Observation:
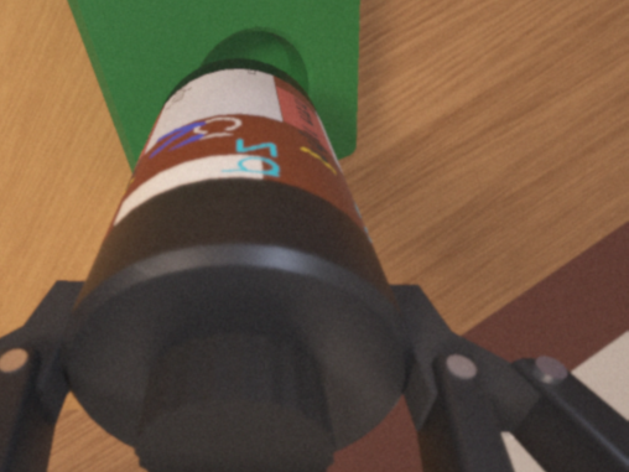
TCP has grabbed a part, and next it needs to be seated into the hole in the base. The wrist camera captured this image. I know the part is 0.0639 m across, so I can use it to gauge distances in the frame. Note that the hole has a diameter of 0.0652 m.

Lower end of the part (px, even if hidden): (238, 143)
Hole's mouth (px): (254, 104)
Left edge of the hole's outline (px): (191, 114)
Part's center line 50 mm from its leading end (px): (237, 210)
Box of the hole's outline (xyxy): [191, 32, 310, 166]
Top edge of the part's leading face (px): (238, 63)
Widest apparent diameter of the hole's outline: 139 px
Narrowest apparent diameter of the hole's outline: 113 px
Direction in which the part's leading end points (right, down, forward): [0.01, -0.59, 0.80]
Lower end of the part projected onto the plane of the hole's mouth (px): (200, 110)

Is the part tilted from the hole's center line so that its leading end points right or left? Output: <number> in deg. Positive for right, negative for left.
25

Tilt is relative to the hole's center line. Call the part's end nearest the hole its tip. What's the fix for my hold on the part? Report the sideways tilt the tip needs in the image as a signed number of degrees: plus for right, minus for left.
-25°
